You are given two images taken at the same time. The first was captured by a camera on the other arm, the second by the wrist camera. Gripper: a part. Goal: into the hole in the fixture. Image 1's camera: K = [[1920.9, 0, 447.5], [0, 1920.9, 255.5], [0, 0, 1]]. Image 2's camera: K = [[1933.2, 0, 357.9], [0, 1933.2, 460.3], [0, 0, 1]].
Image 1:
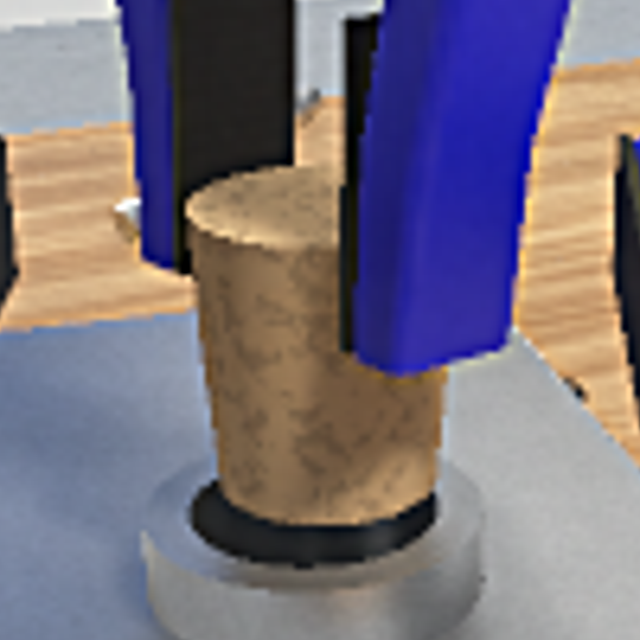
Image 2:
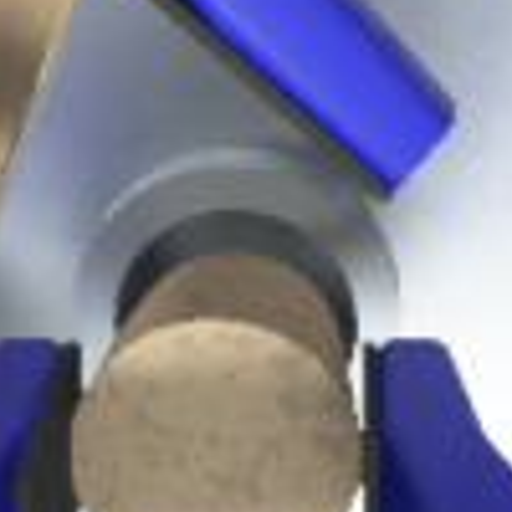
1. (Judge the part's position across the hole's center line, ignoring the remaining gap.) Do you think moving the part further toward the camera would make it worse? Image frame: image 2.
No
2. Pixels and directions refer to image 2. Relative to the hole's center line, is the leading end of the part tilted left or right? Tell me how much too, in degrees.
0.0°
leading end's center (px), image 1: (329,475)
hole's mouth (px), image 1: (314,507)
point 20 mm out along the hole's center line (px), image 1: (308,291)
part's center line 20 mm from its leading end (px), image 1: (323,258)
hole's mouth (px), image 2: (235,328)
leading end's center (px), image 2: (235,355)
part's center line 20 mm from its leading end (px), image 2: (220,437)
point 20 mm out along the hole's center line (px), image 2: (221,406)
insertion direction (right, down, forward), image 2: [0.00, -0.37, 0.93]
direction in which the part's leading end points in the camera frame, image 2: [0.00, -0.37, 0.93]
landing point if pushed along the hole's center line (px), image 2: (237,346)
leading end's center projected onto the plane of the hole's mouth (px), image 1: (329,501)
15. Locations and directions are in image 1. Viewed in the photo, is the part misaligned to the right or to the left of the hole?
Right
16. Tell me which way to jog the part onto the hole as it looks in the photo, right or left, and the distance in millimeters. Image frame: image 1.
Left, 1.3 millimeters
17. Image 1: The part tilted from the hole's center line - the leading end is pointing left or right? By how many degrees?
0.0°
